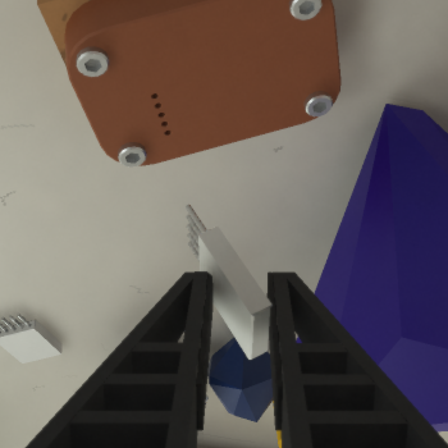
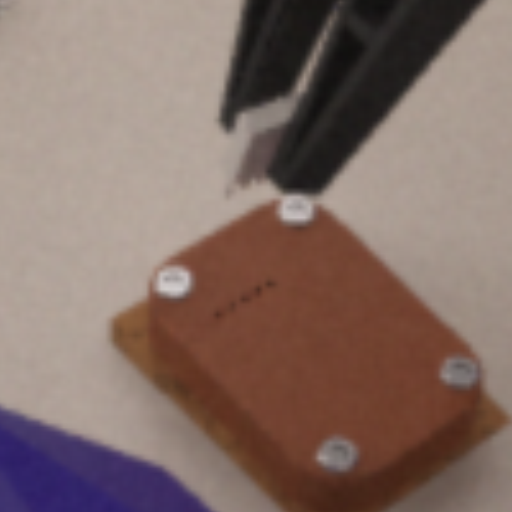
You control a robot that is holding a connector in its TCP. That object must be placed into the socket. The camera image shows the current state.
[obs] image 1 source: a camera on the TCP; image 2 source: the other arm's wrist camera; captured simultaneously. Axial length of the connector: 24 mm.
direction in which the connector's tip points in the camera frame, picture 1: [-0.50, -0.66, 0.56]
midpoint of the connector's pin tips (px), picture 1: (189, 225)
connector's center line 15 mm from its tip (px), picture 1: (231, 290)
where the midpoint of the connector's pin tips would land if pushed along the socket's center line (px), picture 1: (166, 113)
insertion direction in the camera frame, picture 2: [-0.12, 0.55, 0.82]
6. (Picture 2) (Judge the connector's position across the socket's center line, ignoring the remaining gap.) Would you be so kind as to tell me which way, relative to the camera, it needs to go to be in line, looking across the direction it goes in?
Away from the camera
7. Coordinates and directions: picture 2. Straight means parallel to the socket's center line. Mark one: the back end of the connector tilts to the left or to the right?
right
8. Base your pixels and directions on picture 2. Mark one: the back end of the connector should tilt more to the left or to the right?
left
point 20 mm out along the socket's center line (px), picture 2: (251, 217)
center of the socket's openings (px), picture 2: (245, 299)
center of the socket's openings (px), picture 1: (161, 115)
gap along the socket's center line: 29 mm
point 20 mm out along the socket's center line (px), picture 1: (175, 188)
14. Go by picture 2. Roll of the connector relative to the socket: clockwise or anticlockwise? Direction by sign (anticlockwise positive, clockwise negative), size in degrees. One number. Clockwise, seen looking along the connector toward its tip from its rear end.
-10.6
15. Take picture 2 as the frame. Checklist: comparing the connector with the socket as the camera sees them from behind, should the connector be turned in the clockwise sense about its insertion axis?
No
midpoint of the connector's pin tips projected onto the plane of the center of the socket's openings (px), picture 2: (249, 303)
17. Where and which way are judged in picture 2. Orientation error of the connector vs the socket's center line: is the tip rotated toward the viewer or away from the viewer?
away
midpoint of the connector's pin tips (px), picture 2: (259, 181)
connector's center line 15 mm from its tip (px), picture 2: (278, 137)
